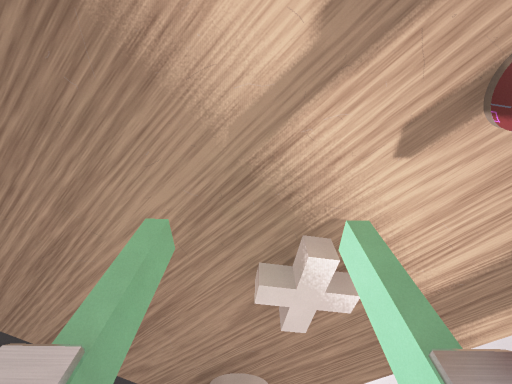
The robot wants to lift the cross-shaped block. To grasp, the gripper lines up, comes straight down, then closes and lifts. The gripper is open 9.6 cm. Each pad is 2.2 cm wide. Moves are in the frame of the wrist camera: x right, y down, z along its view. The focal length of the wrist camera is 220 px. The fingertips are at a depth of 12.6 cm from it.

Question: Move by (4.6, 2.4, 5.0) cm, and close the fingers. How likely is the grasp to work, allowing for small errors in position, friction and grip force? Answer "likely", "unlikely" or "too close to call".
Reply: likely

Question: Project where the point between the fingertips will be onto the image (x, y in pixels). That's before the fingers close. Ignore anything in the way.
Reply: (313, 251)

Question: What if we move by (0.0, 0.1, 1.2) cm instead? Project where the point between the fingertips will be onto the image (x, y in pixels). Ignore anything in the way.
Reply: (256, 230)

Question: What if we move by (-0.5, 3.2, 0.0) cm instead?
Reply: (247, 288)

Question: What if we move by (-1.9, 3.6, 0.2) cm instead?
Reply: (224, 294)

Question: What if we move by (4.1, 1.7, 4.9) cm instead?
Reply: (308, 242)
